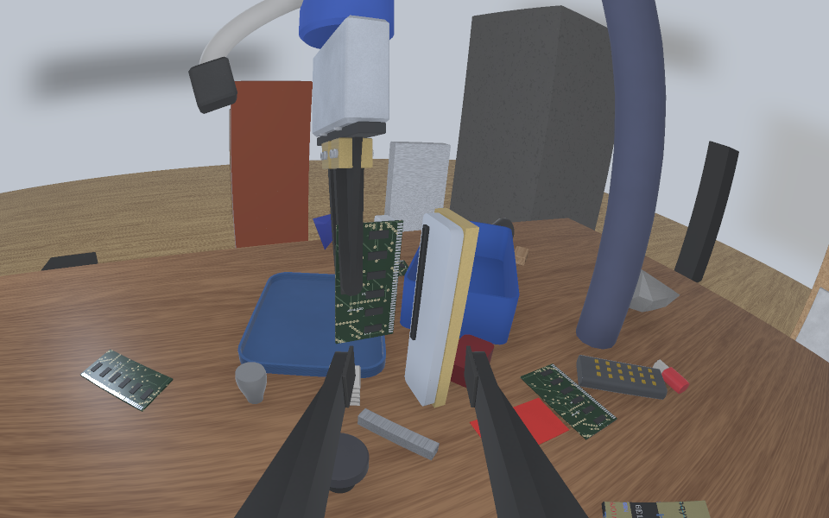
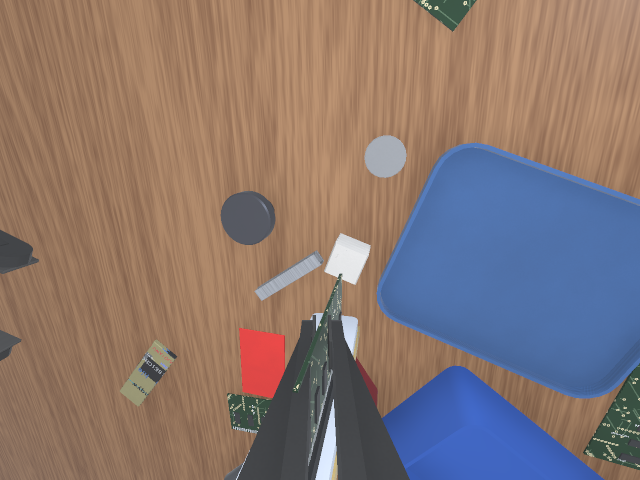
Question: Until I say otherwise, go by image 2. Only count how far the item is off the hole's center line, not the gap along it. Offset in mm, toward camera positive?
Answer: 6.2 mm

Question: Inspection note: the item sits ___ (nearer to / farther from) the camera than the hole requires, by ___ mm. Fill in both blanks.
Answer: Nearer to, 6.2 mm

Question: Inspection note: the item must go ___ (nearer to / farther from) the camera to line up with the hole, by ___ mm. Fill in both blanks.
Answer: Farther from, 6.2 mm

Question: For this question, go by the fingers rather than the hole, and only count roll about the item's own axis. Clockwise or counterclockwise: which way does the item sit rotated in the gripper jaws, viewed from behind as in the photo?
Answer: Clockwise

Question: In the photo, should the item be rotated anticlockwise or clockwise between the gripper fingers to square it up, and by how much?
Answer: It should be rotated 12° anticlockwise between the fingers.
